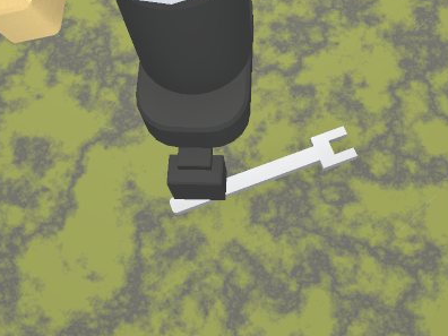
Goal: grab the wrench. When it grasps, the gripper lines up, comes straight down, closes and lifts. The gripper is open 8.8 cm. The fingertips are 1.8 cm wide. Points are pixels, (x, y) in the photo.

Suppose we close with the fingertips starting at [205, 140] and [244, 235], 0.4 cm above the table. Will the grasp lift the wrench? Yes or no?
Yes
